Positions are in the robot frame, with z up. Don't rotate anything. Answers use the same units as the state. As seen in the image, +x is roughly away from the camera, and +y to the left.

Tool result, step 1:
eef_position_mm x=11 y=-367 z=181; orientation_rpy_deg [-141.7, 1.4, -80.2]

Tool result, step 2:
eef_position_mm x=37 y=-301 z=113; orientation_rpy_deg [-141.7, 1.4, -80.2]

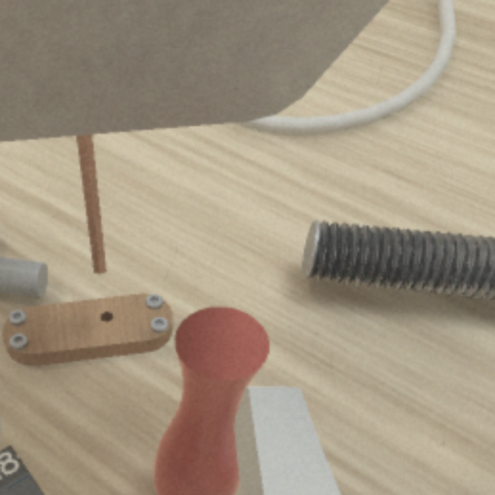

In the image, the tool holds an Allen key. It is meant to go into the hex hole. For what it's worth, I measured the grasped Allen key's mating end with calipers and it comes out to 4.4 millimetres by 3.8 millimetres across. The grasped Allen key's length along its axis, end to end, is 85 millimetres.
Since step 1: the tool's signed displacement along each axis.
x=26 y=66 z=-68
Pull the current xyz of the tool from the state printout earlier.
x=37 y=-301 z=113
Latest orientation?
[-141.7, 1.4, -80.2]
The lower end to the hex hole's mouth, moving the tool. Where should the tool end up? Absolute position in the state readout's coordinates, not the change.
x=39 y=-302 z=90
